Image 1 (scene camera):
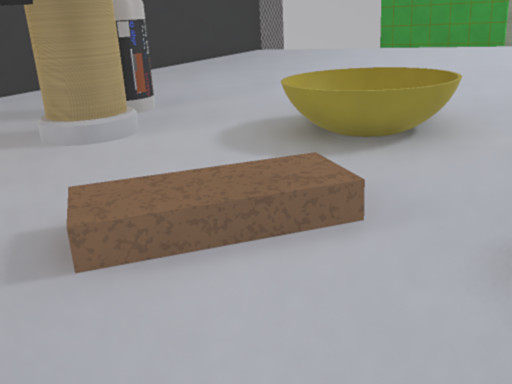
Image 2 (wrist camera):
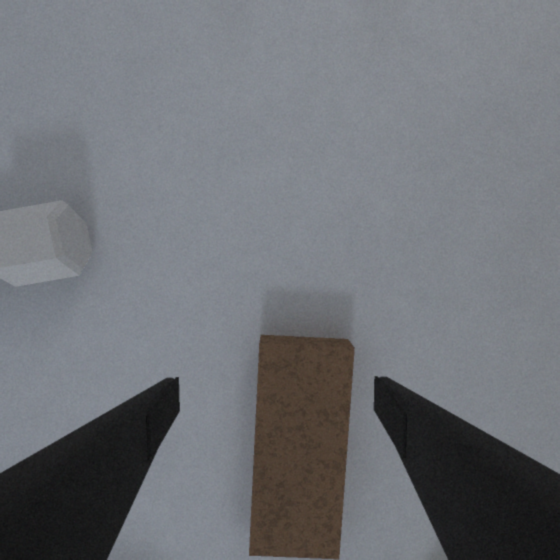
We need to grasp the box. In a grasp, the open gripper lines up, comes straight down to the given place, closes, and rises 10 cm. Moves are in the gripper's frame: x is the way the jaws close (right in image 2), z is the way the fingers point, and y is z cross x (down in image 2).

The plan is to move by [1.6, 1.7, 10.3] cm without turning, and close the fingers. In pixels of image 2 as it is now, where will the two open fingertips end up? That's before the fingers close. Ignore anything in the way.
[245, 357] and [356, 356]

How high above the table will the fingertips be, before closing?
0.8 cm

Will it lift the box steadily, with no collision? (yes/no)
yes

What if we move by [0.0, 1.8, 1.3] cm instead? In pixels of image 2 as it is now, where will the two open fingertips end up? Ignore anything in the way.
[188, 423] and [365, 422]

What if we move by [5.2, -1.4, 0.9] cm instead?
[315, 349] and [498, 349]

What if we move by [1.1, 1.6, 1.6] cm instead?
[217, 415] and [390, 414]

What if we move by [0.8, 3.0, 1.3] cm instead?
[208, 450] and [382, 448]
